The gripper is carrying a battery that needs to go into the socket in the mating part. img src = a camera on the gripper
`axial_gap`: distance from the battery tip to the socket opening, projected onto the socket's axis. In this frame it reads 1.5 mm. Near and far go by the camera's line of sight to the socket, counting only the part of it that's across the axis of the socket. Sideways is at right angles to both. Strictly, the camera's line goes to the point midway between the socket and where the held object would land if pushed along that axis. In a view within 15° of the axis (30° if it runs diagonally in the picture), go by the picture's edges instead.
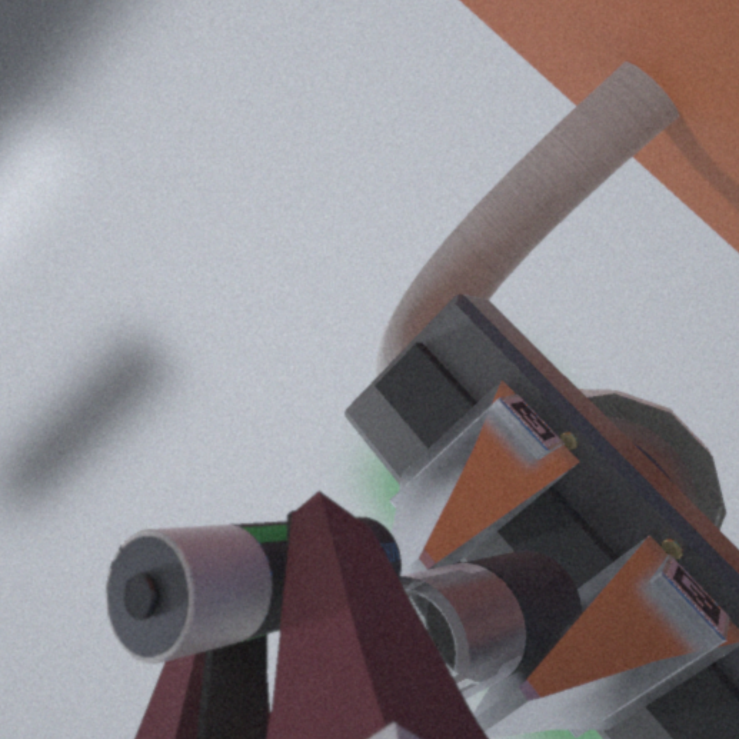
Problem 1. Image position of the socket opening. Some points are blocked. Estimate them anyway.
(409, 644)
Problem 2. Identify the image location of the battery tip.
(364, 560)
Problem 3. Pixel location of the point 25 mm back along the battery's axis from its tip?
(276, 574)
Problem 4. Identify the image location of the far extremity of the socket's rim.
(370, 652)
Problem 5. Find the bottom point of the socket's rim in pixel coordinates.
(424, 697)
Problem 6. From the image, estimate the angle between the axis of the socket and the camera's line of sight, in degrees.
33
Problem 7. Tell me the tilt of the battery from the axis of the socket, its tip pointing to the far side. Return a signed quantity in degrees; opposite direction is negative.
+4
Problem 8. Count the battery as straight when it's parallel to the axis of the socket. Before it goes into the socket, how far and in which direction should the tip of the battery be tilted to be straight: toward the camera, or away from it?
4° toward the camera
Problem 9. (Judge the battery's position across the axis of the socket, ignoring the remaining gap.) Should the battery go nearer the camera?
Yes
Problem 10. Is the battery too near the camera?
No
